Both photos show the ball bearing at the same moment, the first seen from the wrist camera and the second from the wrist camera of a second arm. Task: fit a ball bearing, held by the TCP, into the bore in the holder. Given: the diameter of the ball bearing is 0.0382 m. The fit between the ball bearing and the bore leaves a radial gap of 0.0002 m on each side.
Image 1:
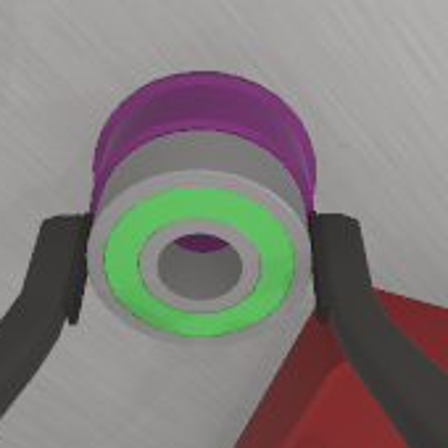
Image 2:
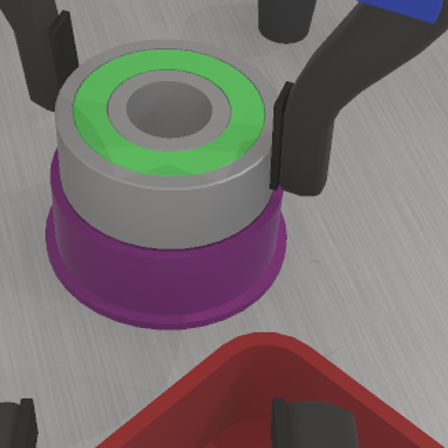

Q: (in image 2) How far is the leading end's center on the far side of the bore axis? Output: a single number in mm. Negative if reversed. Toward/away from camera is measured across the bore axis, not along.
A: 0.0
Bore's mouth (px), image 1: (202, 220)
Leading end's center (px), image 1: (202, 222)
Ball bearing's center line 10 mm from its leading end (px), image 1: (200, 254)
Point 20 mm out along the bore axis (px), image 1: (198, 291)
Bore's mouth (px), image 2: (168, 172)
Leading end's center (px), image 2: (168, 170)
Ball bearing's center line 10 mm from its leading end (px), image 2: (168, 125)
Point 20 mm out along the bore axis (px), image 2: (169, 80)
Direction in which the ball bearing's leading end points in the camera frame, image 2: [-0.05, 0.58, 0.82]
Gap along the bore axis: 0.5 mm
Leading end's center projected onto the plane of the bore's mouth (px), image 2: (168, 172)
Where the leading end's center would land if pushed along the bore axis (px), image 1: (202, 220)
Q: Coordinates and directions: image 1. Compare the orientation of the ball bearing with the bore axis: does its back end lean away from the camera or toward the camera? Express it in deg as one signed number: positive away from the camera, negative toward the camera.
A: 0
